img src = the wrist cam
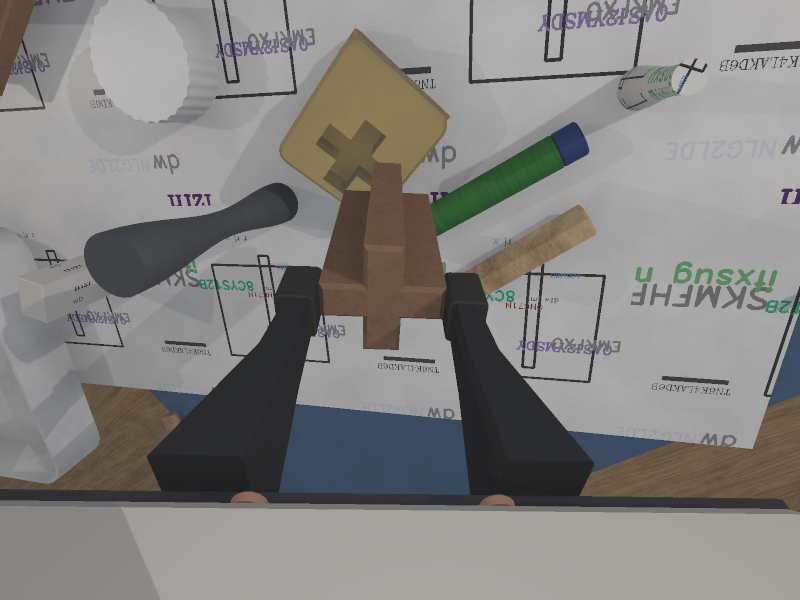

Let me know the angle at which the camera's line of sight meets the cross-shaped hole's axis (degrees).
16

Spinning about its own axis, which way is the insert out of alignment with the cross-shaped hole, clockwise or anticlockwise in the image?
It's out anticlockwise.

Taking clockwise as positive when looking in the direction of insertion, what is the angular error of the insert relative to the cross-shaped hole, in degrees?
-36°

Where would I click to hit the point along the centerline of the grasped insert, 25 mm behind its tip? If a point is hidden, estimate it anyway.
[385, 227]

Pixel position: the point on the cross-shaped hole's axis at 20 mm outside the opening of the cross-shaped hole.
[350, 170]

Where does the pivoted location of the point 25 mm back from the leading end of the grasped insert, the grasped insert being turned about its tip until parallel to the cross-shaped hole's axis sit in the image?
[385, 227]

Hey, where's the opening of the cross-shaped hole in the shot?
[353, 158]

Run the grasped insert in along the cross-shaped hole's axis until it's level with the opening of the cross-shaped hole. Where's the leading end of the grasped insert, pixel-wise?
[387, 174]

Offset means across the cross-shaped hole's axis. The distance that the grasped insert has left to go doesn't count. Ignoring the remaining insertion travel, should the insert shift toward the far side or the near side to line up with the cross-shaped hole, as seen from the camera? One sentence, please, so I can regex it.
It should shift toward the near side.

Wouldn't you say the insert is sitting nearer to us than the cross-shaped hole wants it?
No

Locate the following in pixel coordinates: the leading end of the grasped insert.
[386, 203]

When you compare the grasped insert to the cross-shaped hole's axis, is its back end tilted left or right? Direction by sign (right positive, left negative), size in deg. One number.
0

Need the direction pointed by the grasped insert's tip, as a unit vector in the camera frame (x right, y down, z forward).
[-0.02, -0.55, 0.83]
